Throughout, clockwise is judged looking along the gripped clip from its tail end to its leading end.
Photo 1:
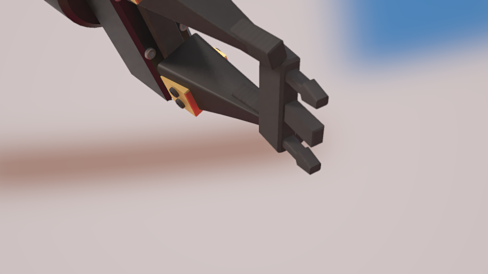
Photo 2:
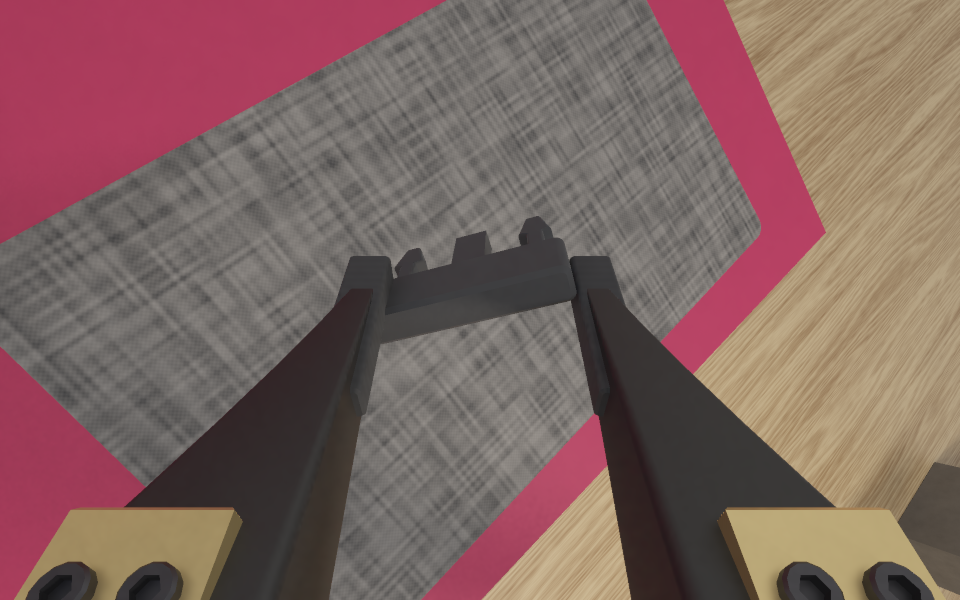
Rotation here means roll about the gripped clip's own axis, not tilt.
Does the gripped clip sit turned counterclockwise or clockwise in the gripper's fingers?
Counterclockwise
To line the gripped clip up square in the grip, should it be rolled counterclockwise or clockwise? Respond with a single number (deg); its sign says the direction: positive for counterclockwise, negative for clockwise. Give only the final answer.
-16.9
